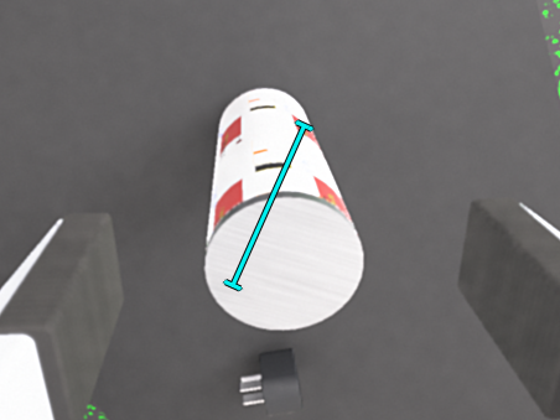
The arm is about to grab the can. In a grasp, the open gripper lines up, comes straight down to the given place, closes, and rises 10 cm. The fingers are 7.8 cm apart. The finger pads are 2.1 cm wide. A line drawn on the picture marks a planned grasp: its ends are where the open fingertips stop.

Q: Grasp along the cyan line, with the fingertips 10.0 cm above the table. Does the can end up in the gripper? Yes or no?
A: Yes
